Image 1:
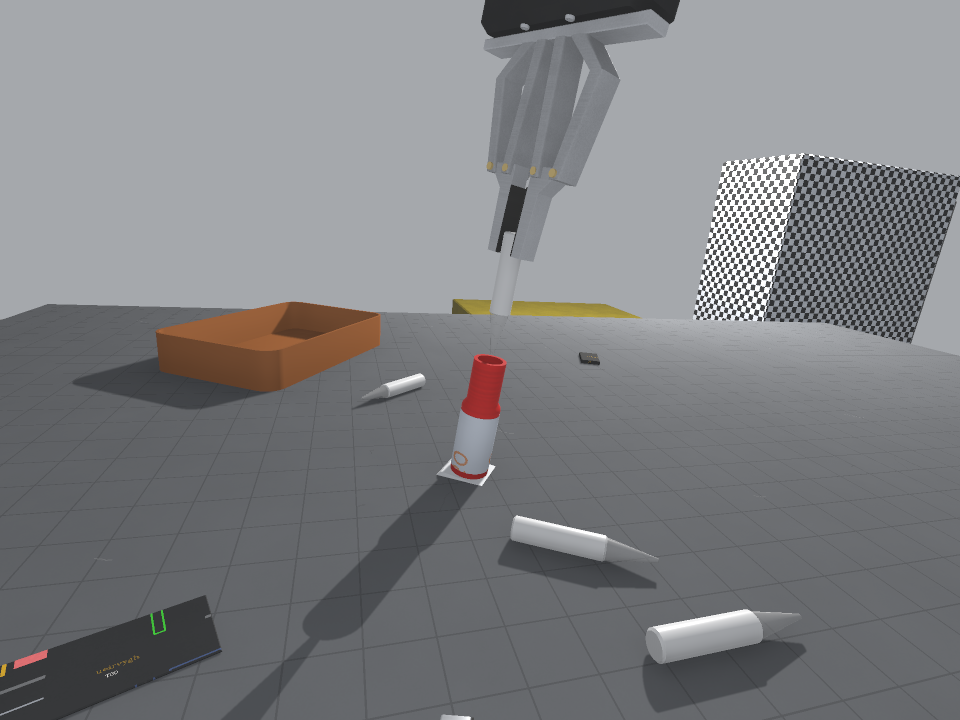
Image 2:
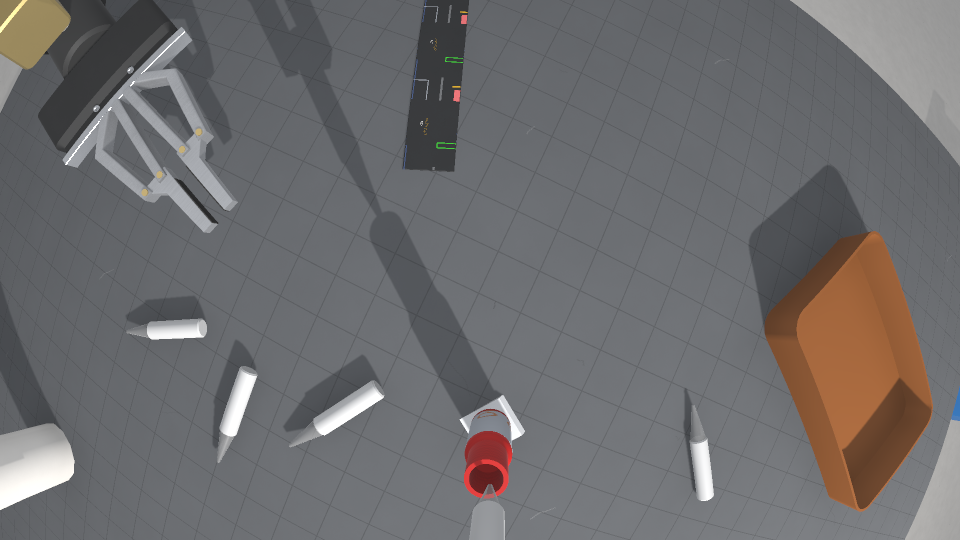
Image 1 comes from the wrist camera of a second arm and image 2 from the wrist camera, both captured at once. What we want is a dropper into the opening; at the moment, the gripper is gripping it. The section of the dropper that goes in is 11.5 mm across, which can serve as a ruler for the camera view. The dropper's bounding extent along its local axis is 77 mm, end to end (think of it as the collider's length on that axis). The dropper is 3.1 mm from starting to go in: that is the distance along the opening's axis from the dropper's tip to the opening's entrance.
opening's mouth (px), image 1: (490, 359)
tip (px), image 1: (491, 354)
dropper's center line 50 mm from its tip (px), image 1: (506, 277)
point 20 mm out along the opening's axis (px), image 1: (496, 330)
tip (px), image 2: (490, 485)
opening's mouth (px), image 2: (486, 479)
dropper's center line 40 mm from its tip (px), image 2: (487, 529)
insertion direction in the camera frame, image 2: [0.05, 0.03, 1.00]
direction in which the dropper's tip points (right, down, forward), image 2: [0.04, 0.03, 1.00]
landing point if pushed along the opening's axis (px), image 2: (490, 483)
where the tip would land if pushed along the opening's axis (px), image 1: (490, 358)
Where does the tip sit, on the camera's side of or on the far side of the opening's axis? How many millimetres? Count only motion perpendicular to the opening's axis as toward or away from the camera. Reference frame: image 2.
far side, 1.9 mm
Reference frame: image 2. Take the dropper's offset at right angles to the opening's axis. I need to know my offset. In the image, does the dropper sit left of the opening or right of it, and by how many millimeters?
Right of it, 2.0 mm
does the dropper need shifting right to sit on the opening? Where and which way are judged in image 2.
no
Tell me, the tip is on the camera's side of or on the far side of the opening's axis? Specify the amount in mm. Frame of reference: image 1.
far side, 2.8 mm
